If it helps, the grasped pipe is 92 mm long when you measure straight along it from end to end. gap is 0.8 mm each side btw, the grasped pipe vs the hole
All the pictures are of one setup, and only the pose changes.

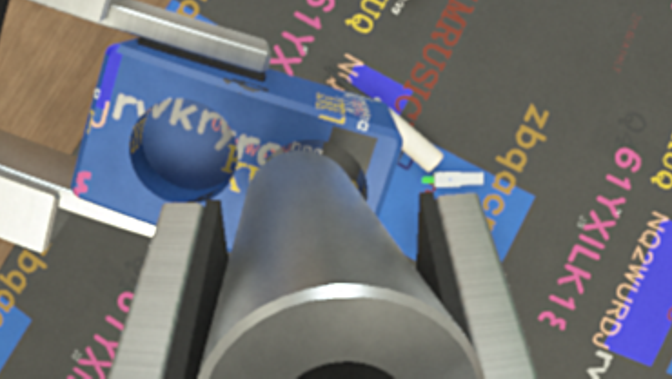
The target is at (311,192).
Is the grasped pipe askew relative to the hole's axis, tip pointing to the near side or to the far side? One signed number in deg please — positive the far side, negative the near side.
+8
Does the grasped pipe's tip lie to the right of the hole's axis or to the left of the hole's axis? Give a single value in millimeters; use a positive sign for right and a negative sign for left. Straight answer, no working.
-2.1
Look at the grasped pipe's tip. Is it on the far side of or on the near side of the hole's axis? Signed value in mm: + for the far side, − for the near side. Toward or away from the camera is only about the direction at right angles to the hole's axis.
+0.3
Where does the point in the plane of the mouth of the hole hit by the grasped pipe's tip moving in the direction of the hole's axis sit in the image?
(301,193)

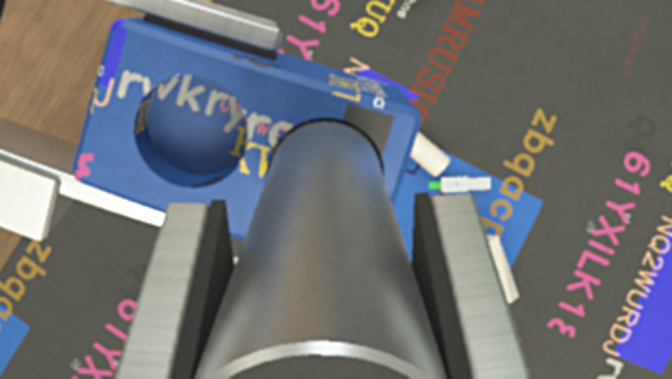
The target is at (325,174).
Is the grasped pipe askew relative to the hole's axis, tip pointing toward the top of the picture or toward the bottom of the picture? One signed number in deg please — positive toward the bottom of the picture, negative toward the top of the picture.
0
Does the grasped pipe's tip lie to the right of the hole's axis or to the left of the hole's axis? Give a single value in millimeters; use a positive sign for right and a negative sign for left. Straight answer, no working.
0.0
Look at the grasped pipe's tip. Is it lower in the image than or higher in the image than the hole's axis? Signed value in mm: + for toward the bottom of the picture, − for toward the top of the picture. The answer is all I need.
0.0
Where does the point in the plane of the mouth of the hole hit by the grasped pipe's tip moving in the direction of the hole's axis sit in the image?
(325,174)

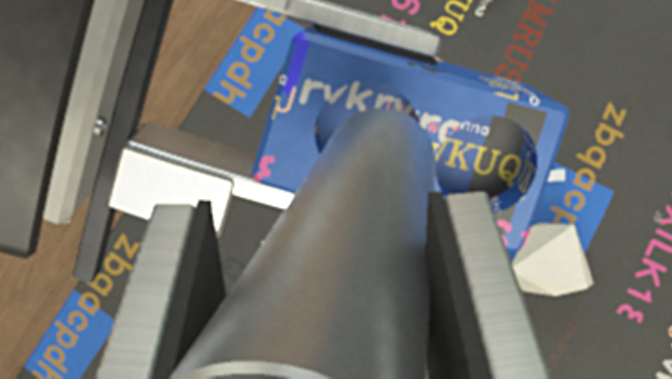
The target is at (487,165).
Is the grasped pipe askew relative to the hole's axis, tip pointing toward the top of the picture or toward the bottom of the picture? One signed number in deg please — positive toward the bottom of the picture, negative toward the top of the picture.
-3
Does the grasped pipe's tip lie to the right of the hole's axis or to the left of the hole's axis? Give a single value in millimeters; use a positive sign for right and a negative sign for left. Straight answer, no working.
-24.4
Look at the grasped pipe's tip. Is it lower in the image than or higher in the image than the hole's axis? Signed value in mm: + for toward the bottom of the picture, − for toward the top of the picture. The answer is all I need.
-5.9
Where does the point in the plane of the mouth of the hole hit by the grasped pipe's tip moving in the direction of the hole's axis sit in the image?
(379,142)

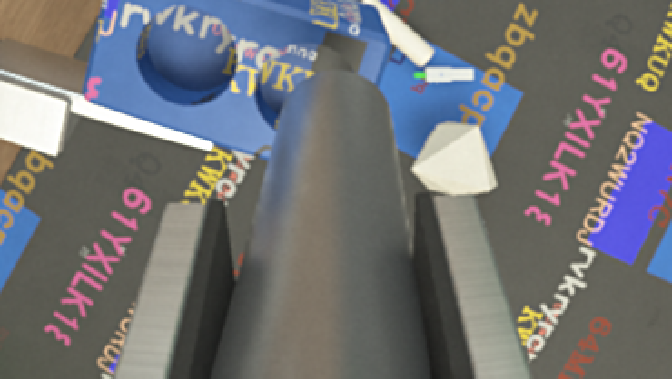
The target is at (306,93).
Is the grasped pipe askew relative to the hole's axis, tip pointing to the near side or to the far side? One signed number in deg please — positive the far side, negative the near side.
-1
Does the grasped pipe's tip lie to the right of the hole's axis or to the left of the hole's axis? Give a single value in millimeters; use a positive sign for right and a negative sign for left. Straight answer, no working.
+6.2
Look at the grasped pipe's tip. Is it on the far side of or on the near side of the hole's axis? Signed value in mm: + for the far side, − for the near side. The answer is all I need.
-0.9
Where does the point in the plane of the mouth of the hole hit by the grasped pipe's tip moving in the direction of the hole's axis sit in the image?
(334,89)

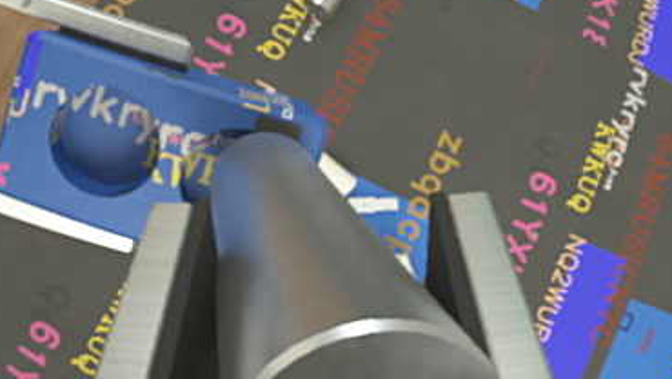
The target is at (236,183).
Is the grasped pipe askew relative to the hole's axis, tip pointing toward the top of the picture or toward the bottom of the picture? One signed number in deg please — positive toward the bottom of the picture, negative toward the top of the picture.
0
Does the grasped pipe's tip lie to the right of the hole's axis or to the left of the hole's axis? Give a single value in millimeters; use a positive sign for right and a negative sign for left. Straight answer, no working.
+5.6
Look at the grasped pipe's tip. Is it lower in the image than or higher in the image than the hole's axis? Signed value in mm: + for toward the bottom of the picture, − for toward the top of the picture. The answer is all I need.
-0.6
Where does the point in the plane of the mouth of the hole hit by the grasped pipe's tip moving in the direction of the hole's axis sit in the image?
(263,180)

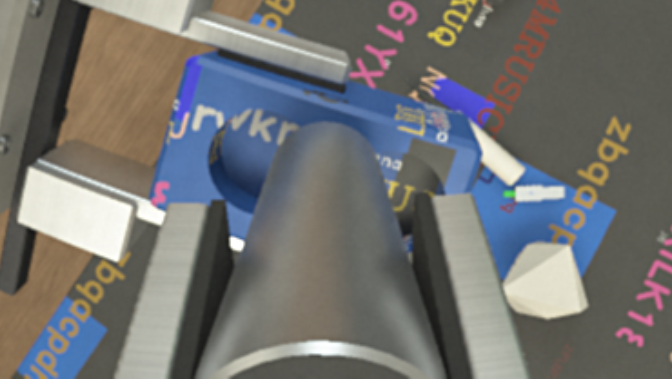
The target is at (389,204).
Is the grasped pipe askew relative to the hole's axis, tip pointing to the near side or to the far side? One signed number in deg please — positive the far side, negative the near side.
+2
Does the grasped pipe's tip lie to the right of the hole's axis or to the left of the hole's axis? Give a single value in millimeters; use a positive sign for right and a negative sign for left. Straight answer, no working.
-14.3
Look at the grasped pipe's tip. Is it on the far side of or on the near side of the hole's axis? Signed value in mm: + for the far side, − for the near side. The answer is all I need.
-4.6
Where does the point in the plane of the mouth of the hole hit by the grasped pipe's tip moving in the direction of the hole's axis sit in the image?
(329,167)

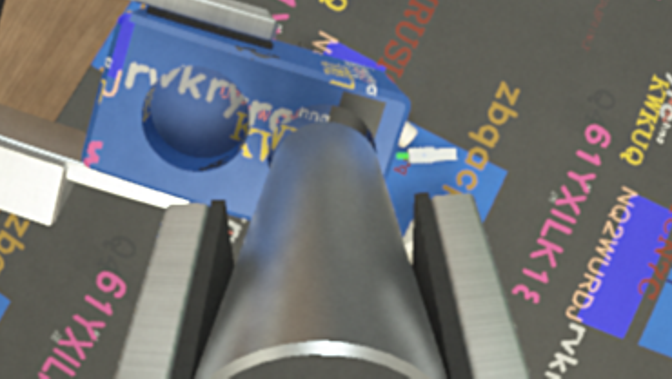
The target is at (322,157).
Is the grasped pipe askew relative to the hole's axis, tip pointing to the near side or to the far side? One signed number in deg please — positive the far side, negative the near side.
+3
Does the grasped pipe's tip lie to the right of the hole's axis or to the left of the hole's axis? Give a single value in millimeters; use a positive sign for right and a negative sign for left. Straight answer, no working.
-0.1
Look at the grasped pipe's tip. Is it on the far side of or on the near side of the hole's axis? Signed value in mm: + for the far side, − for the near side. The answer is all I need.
+0.5
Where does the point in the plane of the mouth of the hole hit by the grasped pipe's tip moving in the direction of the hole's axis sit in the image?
(322,159)

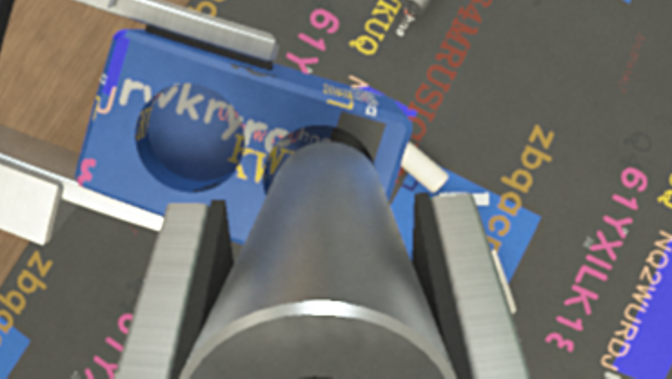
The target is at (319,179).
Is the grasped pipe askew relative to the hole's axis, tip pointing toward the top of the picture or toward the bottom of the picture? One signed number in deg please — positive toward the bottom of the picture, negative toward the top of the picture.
+3
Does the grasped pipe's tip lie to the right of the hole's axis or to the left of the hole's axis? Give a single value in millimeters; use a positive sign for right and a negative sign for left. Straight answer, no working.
+1.6
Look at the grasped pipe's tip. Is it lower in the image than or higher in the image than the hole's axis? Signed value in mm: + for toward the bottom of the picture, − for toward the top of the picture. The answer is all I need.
+2.0
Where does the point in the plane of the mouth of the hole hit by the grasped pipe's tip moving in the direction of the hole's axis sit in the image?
(327,189)
